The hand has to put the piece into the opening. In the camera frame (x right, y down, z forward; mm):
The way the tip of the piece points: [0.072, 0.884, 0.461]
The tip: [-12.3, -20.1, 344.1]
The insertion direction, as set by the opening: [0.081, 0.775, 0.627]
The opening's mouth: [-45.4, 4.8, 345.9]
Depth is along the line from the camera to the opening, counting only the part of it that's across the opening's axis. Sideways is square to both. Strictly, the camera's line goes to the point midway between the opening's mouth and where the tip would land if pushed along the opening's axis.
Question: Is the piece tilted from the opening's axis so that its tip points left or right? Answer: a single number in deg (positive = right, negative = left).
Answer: -2
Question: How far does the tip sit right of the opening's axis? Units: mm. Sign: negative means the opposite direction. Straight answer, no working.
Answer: 37
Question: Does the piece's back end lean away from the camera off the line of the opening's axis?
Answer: Yes
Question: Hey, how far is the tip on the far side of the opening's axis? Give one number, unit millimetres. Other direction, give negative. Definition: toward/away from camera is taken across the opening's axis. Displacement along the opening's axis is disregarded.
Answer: 8
